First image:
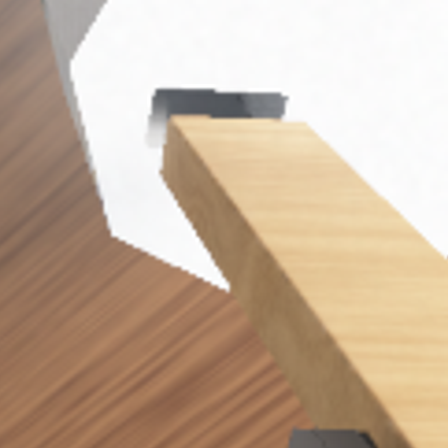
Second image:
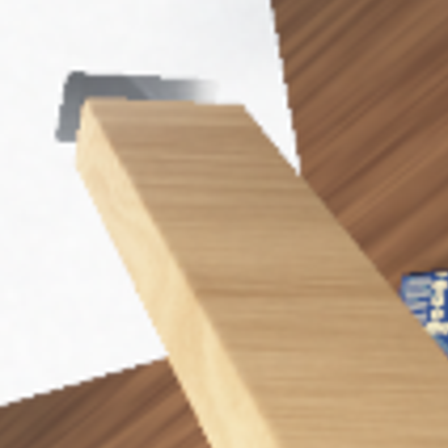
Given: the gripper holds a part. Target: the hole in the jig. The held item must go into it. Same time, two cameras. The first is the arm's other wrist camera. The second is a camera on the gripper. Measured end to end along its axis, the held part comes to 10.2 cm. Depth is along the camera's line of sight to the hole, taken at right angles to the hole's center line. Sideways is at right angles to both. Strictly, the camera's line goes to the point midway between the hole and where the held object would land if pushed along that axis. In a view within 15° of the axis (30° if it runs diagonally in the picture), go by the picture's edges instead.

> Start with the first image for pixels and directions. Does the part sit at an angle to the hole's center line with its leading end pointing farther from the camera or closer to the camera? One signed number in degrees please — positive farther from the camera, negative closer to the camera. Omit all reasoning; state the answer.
4
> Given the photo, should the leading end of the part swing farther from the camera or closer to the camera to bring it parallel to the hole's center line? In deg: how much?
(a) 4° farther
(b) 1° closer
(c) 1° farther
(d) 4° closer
d
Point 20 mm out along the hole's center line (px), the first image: (246, 175)
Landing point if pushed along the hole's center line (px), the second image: (136, 112)
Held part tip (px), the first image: (232, 149)
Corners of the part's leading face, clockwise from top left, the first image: (168, 116), (308, 120), (295, 182), (158, 178)
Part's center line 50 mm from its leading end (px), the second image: (276, 321)
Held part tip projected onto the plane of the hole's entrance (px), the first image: (215, 119)
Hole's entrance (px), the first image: (215, 120)
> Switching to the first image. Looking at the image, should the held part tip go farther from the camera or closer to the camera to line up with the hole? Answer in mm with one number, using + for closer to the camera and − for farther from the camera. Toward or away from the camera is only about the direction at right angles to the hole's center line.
-0.1
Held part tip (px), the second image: (158, 135)
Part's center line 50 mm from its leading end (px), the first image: (344, 287)
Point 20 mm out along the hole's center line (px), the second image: (176, 154)
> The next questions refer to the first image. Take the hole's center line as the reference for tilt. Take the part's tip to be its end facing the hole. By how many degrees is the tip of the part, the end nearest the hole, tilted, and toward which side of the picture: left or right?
3° to the left
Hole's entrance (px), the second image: (136, 111)
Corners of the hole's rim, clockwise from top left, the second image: (66, 71), (221, 79), (205, 150), (53, 142)
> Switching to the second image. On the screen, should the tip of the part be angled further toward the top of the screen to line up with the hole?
No
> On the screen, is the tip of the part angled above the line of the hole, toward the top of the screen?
Yes
